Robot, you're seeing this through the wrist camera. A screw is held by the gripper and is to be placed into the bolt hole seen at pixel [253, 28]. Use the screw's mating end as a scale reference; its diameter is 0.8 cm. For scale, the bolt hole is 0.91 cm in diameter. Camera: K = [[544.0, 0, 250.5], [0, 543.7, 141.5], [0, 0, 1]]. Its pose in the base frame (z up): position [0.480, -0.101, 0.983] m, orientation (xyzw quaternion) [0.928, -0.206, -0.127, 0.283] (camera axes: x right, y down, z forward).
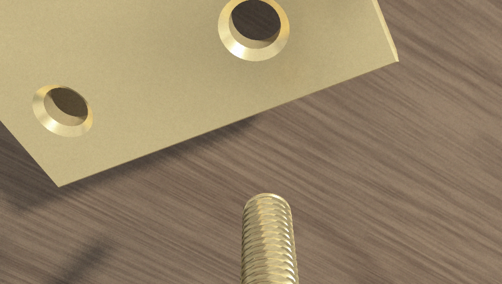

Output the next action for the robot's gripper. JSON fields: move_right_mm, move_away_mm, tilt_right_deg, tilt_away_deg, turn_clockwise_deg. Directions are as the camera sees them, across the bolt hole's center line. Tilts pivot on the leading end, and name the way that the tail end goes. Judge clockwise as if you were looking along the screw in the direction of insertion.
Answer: {"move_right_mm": -8.0, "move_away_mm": -20.7, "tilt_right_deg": -5, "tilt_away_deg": 10, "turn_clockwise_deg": 0}

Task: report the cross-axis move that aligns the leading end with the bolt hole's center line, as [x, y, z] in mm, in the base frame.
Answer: [5.7, 21.5, 0.0]

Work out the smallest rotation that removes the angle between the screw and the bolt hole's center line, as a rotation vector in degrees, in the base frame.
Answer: [5, -10, 0]

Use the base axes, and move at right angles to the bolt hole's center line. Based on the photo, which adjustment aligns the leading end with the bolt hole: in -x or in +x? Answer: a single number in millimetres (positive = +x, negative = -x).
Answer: 5.7

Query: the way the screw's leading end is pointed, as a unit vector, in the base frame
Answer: [-0.17, -0.09, -0.98]

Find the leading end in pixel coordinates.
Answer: [266, 212]

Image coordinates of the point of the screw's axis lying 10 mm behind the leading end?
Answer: [268, 251]

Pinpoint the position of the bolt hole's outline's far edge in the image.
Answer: [249, 52]

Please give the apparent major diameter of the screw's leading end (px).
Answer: 48 px

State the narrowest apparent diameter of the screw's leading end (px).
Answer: 40 px

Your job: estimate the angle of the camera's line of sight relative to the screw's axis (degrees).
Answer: 34 degrees

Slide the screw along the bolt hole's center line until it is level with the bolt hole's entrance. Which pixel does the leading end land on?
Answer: [277, 135]

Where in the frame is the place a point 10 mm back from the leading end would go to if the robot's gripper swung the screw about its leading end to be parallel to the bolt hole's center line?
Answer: [260, 259]
